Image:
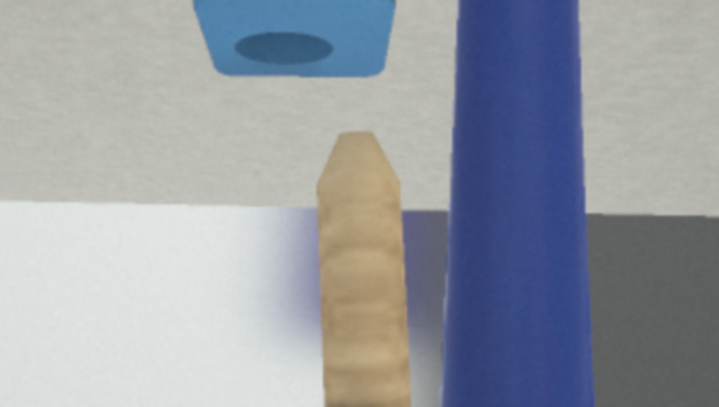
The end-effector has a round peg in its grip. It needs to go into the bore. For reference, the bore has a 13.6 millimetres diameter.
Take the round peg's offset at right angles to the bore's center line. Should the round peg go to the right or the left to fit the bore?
It should go to the left.

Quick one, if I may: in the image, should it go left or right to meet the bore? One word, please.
left

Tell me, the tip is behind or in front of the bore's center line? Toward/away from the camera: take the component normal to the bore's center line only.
behind

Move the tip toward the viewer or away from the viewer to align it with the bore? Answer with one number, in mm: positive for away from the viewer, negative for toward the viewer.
-3.4

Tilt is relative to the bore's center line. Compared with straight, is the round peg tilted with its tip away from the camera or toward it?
It's tilted with its tip toward the camera.

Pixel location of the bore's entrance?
[284, 49]

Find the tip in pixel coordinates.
[356, 133]

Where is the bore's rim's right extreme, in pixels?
[333, 49]

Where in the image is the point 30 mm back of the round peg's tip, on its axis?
[365, 363]

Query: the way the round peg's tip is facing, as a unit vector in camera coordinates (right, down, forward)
[-0.04, -0.98, 0.21]

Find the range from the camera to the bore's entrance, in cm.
13.5 cm

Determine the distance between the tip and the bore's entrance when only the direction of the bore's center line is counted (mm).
10.9 mm

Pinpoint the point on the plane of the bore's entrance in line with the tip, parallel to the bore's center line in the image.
[355, 57]
